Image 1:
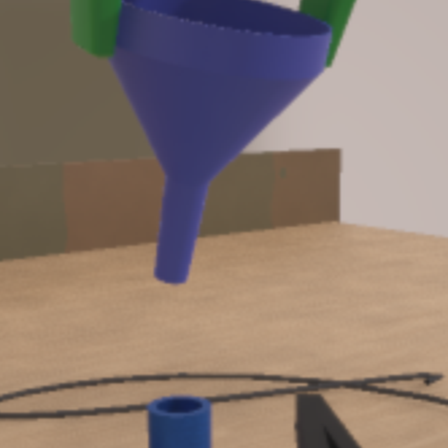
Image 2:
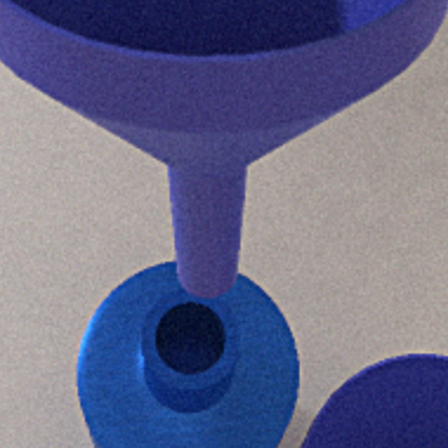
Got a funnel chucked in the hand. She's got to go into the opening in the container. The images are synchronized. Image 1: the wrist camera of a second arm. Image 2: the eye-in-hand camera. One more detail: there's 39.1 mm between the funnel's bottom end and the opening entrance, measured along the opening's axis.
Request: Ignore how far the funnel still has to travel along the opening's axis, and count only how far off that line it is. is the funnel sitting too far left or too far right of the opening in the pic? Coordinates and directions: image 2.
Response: too far right
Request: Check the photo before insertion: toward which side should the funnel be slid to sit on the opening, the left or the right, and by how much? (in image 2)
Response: The left, 2.1 mm
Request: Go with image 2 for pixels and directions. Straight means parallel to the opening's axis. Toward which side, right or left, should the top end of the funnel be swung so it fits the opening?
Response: right
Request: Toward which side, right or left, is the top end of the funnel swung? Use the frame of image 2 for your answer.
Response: left
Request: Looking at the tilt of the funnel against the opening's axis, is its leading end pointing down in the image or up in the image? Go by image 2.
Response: down
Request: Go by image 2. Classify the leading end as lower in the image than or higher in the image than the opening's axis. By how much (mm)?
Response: higher, 0.4 mm
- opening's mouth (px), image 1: [179, 405]
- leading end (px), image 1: [170, 276]
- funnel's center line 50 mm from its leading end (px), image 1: [199, 106]
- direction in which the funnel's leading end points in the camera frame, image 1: [-0.18, 0.89, 0.41]
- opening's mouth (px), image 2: [190, 337]
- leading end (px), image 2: [207, 271]
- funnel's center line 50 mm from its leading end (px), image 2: [207, 46]
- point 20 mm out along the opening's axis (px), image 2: [192, 307]
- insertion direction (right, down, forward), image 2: [-0.03, 0.54, 0.84]
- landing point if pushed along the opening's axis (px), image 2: [201, 335]
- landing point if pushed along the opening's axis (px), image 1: [173, 407]
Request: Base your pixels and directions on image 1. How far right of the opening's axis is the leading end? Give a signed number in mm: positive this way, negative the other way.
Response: -1.6
